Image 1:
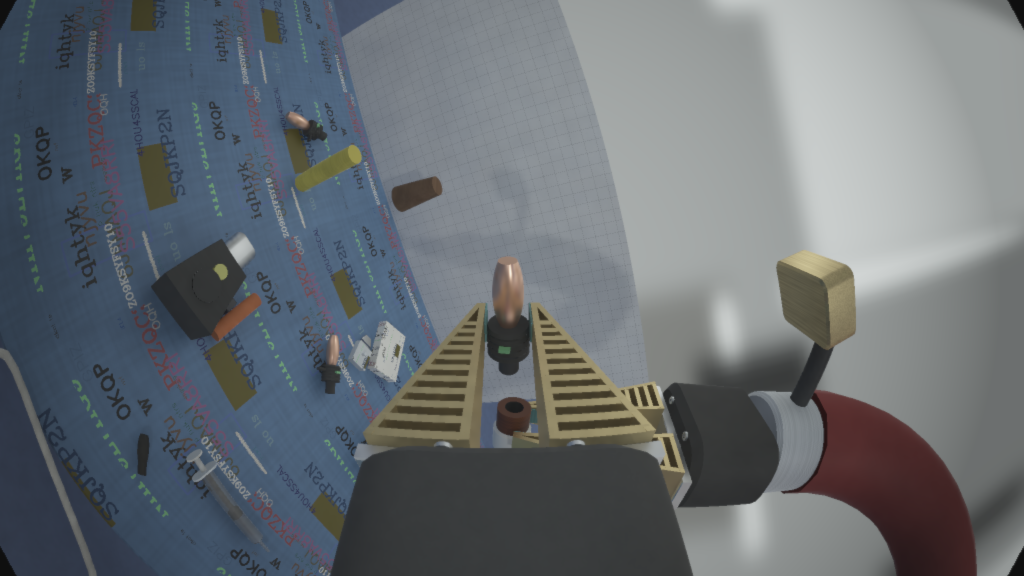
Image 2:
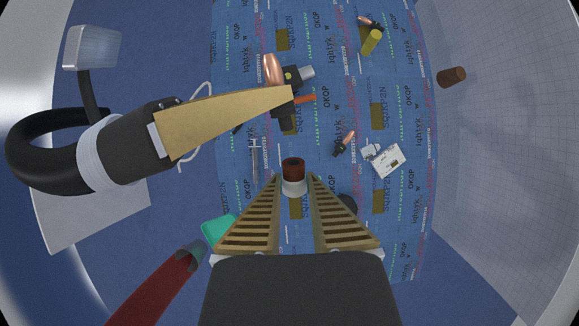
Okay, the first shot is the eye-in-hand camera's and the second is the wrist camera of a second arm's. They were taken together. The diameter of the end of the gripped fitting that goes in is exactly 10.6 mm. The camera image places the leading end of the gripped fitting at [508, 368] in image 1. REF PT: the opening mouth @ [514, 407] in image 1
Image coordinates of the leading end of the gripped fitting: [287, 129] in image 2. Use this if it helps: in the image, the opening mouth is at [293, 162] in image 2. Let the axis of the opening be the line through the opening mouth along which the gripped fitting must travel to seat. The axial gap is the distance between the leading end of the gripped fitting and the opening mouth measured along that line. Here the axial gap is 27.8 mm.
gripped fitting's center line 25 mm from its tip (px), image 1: [508, 330]
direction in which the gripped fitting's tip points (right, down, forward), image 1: [0.00, 0.87, 0.49]
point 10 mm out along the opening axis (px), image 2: [292, 151]
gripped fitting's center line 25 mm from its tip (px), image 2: [279, 99]
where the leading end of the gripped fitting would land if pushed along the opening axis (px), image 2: [288, 159]
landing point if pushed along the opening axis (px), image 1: [505, 409]
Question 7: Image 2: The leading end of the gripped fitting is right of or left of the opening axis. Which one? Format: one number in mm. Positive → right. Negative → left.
-3.8
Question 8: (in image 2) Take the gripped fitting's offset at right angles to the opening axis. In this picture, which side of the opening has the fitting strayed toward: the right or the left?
It has strayed toward the left.
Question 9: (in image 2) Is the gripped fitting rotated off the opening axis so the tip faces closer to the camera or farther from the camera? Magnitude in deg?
3.1° closer
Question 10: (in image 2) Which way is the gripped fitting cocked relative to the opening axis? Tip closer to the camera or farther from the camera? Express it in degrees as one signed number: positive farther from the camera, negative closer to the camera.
-3.1
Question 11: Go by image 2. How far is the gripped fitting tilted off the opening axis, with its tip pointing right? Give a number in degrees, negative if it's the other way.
10.5
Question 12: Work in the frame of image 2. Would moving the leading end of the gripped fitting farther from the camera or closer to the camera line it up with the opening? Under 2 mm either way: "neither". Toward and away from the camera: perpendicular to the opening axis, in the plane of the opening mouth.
closer
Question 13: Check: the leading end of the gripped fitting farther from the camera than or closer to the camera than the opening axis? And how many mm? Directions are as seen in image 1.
3.4 mm closer
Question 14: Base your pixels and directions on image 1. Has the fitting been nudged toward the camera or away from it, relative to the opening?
Toward it
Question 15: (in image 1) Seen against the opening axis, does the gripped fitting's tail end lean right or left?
left
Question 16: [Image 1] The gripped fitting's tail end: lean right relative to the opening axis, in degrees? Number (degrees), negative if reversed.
-3.9
